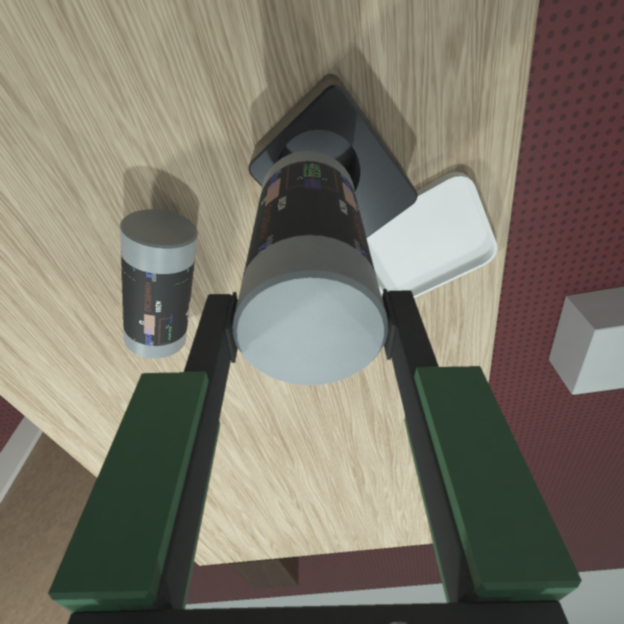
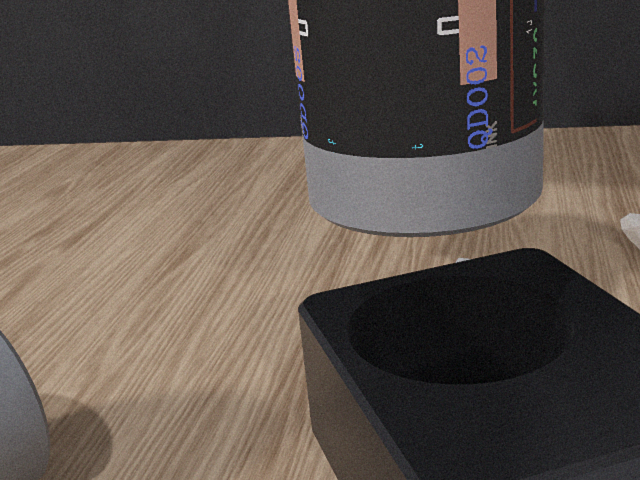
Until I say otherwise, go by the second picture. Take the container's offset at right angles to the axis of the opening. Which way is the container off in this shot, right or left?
It's off to the left.

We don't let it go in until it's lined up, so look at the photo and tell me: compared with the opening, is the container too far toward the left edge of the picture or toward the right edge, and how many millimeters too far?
Toward the left edge, 8.3 mm

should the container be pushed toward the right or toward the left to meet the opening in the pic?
toward the right

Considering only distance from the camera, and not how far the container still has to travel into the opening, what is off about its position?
It is too far from the camera
